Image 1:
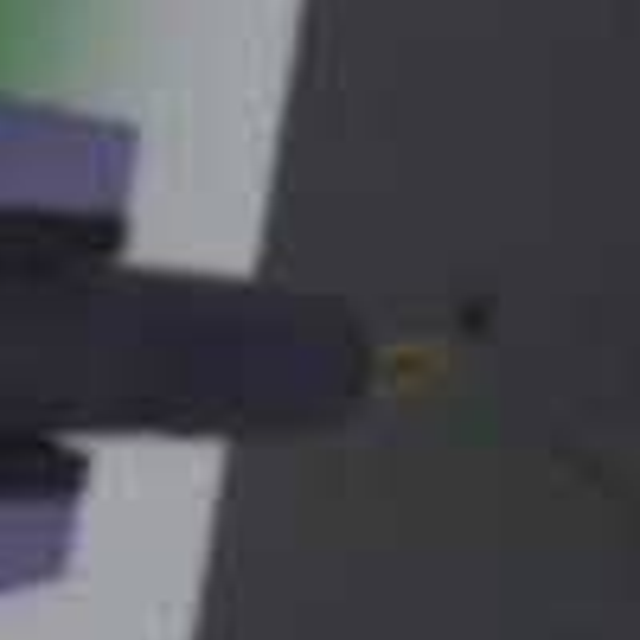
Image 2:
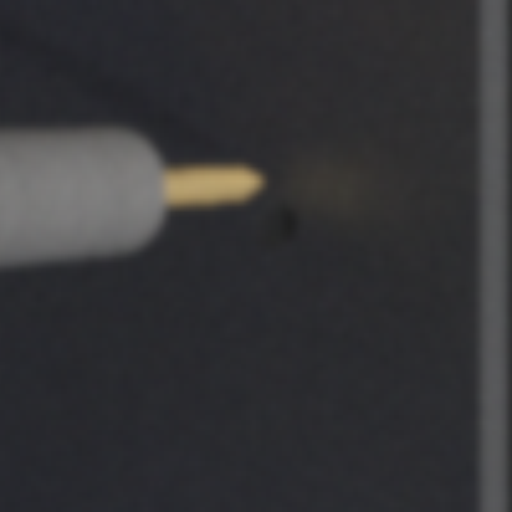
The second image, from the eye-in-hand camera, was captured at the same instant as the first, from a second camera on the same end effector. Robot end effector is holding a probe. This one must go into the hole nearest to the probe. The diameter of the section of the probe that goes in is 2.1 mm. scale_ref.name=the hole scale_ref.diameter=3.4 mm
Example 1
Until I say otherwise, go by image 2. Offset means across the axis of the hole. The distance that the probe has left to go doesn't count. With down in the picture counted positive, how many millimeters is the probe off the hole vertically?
-3 mm
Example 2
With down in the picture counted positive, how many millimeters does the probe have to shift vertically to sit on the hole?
3 mm
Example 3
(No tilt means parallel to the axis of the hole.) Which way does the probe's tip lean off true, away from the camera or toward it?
Toward
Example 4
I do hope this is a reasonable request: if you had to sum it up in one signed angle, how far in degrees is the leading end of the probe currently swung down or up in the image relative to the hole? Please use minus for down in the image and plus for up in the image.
+2.5°
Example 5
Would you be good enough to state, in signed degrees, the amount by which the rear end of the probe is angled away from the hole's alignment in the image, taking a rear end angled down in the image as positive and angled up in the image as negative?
+2.5°
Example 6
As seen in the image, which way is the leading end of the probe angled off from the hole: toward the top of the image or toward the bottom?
top
